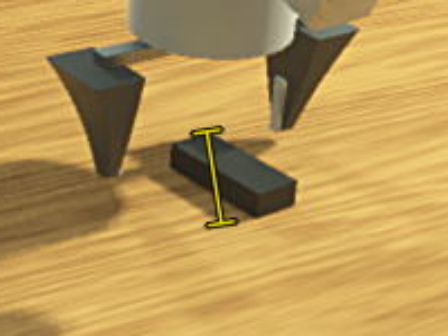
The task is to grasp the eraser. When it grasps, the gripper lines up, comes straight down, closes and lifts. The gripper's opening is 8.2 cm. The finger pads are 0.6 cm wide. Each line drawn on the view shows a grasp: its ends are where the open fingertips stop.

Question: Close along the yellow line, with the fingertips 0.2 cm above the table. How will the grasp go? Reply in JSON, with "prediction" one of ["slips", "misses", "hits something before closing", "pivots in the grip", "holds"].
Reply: {"prediction": "holds"}
